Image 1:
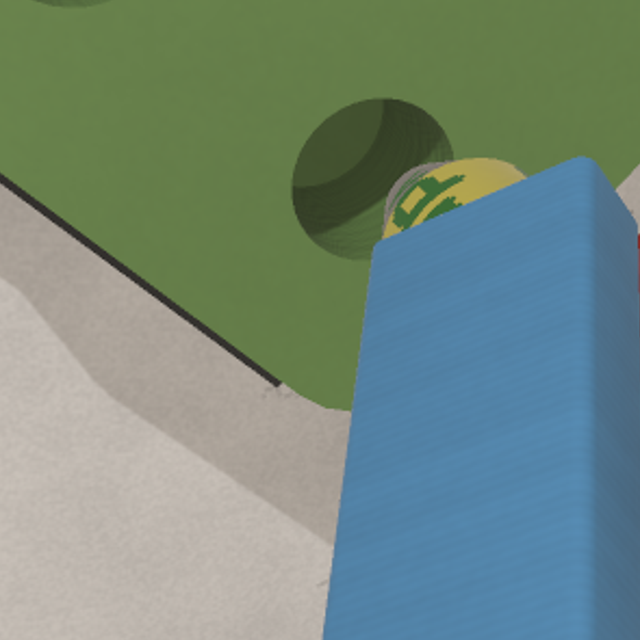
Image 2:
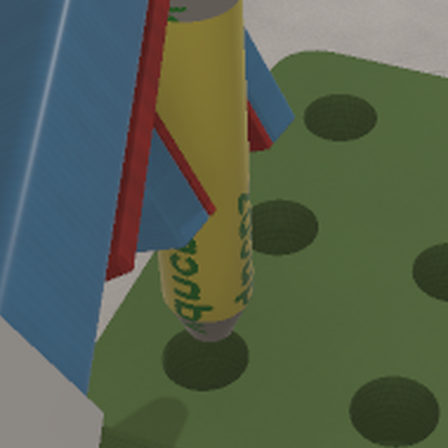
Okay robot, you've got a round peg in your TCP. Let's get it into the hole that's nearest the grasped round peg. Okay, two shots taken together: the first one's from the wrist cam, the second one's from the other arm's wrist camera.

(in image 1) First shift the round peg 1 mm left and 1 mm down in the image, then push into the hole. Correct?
Yes. It's already straight, so go ahead.
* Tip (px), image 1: (428, 207)
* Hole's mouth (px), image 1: (374, 181)
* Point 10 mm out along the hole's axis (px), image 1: (426, 234)
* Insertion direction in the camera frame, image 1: [-0.45, -0.48, 0.75]
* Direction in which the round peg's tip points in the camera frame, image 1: [-0.44, -0.47, 0.77]
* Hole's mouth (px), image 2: (205, 357)
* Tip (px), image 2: (210, 325)
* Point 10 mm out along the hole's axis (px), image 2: (200, 309)
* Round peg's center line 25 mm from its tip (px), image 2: (200, 188)
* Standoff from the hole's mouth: 8 mm
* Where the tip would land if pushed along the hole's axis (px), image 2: (214, 360)
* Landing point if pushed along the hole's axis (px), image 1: (389, 168)
